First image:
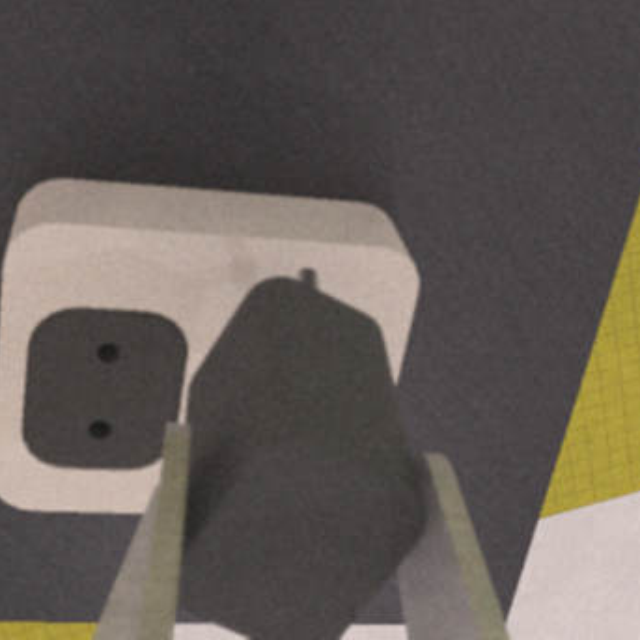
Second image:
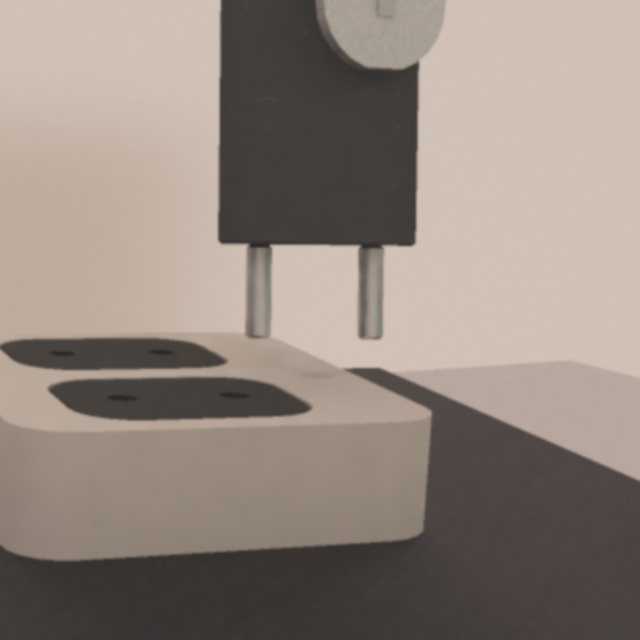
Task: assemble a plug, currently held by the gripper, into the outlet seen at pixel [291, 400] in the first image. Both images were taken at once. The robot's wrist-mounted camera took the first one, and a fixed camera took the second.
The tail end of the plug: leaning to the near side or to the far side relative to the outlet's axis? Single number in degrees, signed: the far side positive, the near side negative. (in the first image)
-2.2
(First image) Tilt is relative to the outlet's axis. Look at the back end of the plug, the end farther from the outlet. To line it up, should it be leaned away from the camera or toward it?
Away
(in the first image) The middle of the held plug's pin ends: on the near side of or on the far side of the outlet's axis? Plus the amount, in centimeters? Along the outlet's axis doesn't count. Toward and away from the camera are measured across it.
near side, 2.72 cm
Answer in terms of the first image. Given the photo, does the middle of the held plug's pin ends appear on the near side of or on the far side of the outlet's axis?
near side
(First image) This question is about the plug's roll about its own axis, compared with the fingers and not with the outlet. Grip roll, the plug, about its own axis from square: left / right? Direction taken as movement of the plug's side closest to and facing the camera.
right
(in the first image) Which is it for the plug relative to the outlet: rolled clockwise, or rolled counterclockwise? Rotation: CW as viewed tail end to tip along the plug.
clockwise
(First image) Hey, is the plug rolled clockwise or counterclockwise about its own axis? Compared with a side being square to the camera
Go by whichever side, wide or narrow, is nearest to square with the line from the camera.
clockwise
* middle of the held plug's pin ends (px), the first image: x=281, y=314
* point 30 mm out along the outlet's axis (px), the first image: x=317, y=512
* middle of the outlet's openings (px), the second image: x=179, y=396
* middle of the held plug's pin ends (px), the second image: x=314, y=338
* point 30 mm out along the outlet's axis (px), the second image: x=187, y=210
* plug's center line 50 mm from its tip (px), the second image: x=318, y=42
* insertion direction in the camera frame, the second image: [-0.05, 0.99, 0.16]
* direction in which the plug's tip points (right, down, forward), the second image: [-0.01, 1.00, 0.05]
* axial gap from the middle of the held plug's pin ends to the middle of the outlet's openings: 0.79 cm
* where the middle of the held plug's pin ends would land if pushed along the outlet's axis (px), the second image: x=311, y=384
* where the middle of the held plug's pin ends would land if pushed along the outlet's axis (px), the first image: x=276, y=291
